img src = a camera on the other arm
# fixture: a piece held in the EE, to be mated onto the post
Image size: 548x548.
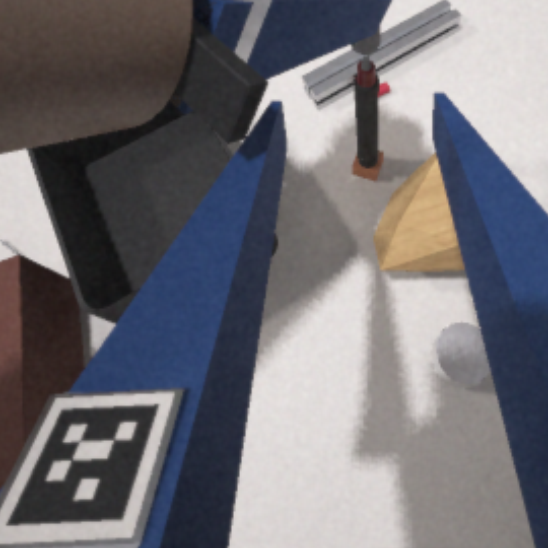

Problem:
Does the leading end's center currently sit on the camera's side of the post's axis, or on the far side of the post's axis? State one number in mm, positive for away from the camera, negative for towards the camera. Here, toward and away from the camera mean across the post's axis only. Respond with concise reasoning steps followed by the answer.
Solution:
Leading end at x=365, y=42, post at x=365, y=57
Gap along the axis ≈ 11.2 mm
Pushed straight on, it lands at x=365, y=57
Its miss has a component of 0.1 px away from the camera
Scale that way ≈ 1.71 px/mm
Offset = 0.1 / 1.71 = 0.1 mm
So: 0.1
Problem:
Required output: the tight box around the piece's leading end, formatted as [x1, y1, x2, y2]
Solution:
[350, 31, 380, 55]
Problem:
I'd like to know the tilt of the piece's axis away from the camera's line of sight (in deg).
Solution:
38
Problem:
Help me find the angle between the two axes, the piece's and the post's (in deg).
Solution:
0
